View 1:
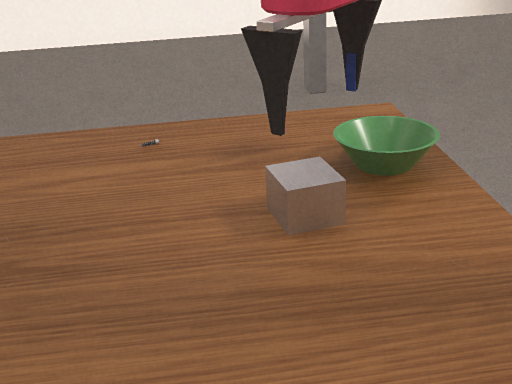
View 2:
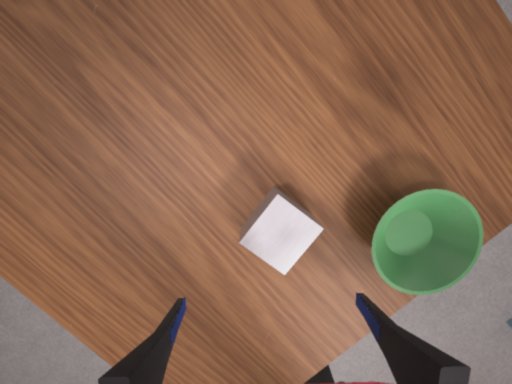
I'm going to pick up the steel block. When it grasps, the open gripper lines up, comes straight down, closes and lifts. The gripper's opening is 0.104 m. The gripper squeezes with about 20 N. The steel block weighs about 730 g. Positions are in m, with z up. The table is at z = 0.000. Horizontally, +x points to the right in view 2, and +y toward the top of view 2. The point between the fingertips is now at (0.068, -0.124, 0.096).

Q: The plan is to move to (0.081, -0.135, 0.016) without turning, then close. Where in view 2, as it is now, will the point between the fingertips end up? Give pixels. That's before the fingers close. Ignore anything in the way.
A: (278, 258)

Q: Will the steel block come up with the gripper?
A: No.
